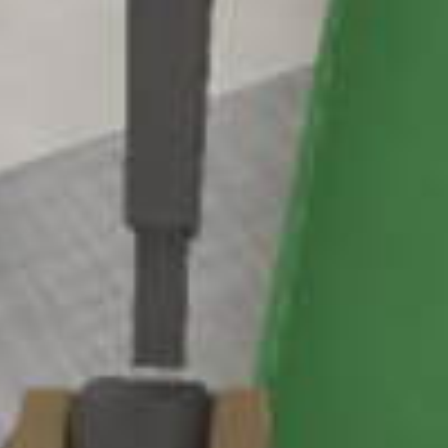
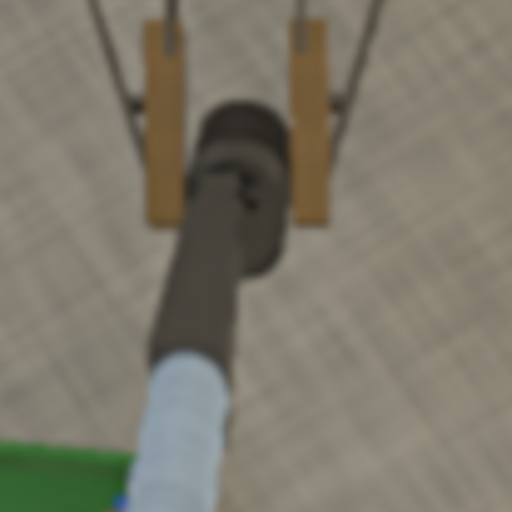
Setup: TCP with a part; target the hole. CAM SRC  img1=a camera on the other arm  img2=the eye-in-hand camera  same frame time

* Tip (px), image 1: (158, 368)
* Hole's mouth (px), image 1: (136, 379)
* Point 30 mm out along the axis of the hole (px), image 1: (144, 131)
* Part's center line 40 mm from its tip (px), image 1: (169, 35)
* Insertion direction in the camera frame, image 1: [-0.04, 1.00, 0.06]
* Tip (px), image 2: (221, 191)
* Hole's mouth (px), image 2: (239, 192)
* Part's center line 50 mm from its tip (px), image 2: (196, 349)
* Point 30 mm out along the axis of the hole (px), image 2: (226, 275)
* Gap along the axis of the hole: 1.5 mm
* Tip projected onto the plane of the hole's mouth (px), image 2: (222, 187)
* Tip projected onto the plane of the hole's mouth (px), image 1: (158, 380)

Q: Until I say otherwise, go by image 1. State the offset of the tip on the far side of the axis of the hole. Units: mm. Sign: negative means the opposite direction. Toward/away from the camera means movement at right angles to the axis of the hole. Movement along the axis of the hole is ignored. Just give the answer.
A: -1.1

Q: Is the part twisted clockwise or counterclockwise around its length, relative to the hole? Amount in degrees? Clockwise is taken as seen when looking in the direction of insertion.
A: Hard to tell from this view: probably between 19 degrees clockwise and 15 degrees counterclockwise. I'd look again from closer, or from another side.

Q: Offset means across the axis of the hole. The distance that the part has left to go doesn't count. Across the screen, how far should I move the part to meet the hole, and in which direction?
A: 2.7 mm to the left

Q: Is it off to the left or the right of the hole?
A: right

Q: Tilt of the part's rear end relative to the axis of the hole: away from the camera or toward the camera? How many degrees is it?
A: Away, 1 degree

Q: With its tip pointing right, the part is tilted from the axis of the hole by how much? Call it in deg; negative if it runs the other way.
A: 0

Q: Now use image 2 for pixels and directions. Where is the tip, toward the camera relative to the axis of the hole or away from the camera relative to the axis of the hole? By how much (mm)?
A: Toward, 0.2 mm
